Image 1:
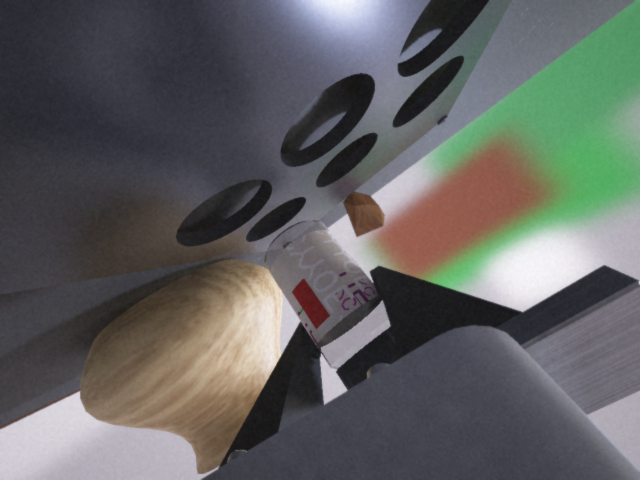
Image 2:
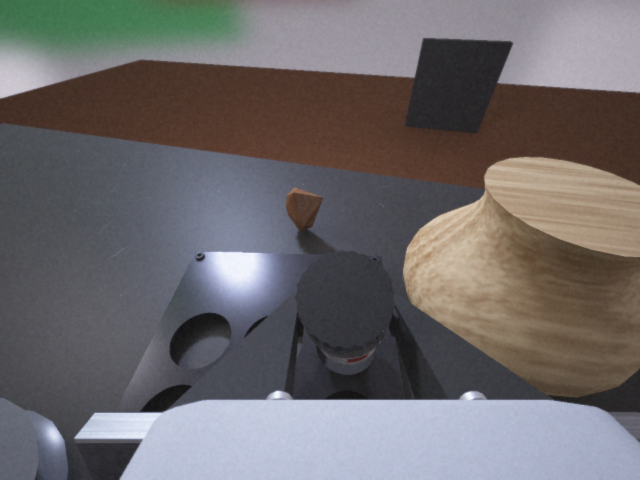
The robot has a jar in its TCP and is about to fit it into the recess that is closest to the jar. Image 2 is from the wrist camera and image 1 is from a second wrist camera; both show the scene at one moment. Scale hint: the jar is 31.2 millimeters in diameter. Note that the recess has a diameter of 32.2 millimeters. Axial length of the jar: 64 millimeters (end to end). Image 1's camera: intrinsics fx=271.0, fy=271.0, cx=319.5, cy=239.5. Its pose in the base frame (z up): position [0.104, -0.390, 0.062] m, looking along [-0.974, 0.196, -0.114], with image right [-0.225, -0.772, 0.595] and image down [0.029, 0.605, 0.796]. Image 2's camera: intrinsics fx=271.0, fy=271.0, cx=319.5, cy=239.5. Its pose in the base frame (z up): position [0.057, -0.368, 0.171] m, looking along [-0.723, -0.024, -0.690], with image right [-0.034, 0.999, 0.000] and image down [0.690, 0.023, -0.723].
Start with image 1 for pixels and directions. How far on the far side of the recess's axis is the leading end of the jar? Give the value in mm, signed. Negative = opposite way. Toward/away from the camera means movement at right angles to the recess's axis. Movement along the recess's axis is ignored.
0

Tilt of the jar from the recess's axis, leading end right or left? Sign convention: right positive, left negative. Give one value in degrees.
0

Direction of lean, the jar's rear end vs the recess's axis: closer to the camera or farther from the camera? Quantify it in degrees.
Closer, 19°
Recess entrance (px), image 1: [277, 220]
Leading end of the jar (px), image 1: [293, 243]
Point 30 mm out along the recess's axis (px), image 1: [316, 274]
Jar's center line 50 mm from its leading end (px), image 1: [365, 341]
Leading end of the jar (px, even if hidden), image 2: [347, 331]
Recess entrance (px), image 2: [345, 343]
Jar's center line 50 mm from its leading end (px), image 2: [345, 306]
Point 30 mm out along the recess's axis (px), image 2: [349, 313]
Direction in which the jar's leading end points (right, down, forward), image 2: [0.10, 0.47, 0.88]
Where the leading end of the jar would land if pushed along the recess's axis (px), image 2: [345, 343]
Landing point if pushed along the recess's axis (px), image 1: [276, 220]

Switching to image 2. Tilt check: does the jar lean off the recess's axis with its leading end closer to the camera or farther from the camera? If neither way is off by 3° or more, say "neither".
Farther

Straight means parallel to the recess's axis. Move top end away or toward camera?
away
